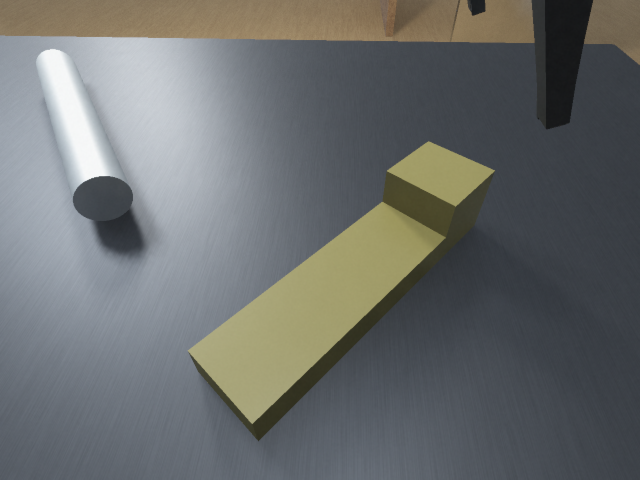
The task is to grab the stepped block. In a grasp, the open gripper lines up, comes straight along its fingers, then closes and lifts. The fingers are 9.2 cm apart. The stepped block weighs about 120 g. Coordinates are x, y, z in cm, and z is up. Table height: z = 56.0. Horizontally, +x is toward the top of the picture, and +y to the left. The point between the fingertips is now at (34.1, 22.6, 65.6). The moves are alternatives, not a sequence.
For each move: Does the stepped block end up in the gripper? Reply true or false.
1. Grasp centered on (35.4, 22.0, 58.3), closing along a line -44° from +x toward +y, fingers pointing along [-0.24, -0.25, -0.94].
true
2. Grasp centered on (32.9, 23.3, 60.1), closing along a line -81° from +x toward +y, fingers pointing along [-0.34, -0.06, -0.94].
false
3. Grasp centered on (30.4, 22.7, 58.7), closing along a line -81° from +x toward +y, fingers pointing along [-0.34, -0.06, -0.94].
false
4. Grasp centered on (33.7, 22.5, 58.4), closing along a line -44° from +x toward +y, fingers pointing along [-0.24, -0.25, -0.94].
true
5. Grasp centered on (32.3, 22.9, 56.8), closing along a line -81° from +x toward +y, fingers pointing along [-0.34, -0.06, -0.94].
false
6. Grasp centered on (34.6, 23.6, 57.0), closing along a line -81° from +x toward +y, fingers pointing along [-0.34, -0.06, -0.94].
false
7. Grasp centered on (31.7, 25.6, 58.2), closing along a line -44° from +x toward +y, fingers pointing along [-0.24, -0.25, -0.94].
false
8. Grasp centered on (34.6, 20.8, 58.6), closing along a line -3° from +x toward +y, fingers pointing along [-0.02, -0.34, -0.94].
false
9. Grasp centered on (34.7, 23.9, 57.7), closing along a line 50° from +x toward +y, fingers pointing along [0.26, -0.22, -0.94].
true
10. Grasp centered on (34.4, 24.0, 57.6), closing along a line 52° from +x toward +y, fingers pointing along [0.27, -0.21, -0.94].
true
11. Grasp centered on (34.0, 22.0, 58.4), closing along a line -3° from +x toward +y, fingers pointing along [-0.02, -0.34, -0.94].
false
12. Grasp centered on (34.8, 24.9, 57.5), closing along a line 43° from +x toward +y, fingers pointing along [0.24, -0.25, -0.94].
true
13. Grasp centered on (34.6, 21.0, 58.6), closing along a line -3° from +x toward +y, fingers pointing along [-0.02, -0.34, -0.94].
false
